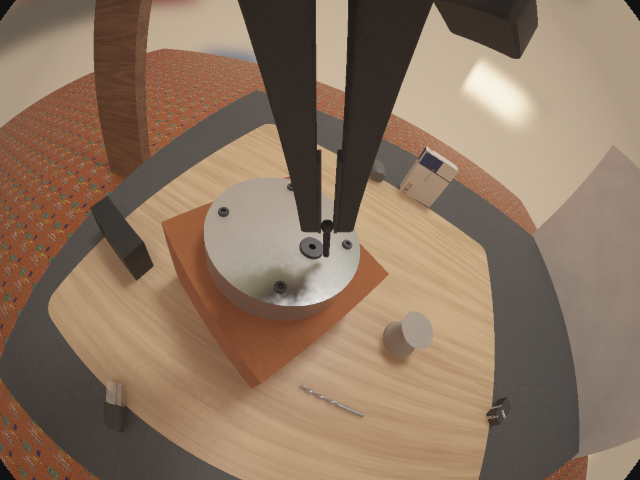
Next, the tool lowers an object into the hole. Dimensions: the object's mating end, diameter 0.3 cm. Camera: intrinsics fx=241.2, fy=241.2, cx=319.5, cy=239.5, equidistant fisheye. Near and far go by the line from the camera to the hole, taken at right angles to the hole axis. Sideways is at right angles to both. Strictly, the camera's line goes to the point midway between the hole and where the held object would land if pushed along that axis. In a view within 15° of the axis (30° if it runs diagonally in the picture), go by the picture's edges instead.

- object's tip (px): (326, 255)
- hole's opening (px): (312, 246)
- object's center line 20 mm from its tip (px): (327, 228)
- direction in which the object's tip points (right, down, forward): [0.00, 0.56, 0.83]
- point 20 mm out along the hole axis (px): (326, 218)
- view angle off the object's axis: 31°
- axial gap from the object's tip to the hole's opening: 4 mm
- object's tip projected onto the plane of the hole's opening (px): (323, 259)
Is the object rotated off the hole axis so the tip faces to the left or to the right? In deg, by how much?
right, 15°
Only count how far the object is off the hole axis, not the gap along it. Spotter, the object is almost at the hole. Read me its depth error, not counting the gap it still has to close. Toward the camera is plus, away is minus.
+4 mm
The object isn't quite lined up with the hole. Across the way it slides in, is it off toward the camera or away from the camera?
toward
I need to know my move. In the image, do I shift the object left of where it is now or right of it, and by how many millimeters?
Left of it, 7 mm
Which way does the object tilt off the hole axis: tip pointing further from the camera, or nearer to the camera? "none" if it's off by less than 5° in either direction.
further
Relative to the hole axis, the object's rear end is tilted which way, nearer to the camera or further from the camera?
nearer
